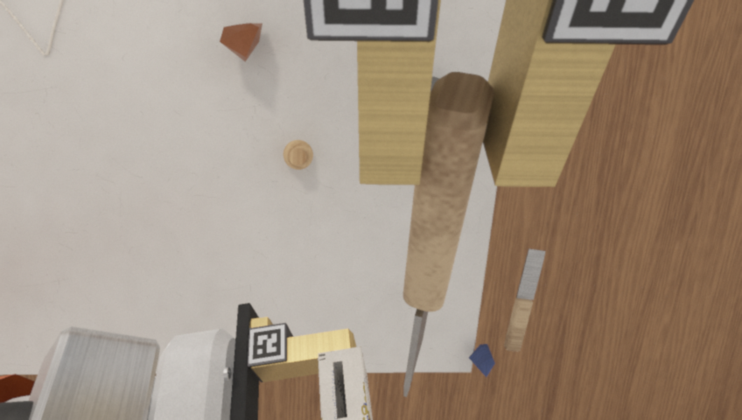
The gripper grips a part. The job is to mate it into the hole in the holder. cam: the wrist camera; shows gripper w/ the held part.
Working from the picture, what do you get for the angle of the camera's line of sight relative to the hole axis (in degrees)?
17.8°
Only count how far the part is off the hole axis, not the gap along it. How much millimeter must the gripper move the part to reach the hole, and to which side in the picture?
28 mm to the left
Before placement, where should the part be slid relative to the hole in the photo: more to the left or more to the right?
It should be slid more to the left.
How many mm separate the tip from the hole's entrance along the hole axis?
10 mm
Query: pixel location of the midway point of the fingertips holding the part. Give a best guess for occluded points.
(449, 160)
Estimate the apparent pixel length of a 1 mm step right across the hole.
2.6
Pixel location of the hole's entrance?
(339, 388)
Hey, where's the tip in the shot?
(412, 371)
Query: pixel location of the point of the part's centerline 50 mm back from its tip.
(425, 297)
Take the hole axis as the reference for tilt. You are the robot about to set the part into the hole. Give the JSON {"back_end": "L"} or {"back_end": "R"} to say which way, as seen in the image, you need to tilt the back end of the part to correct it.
{"back_end": "L"}
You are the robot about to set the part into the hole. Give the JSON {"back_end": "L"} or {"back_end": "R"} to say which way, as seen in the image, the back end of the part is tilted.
{"back_end": "R"}
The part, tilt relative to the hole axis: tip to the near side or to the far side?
Near side
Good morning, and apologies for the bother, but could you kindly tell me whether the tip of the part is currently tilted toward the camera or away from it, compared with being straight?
Toward
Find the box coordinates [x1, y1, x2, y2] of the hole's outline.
[332, 360, 347, 418]
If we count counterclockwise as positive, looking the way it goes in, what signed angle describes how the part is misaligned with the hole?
-25.9°
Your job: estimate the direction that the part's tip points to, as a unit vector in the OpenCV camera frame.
[-0.01, 0.70, 0.72]
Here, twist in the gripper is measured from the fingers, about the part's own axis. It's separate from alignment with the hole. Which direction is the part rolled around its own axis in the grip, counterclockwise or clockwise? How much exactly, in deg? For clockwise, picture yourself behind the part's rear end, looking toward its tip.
Clockwise, 17.8°
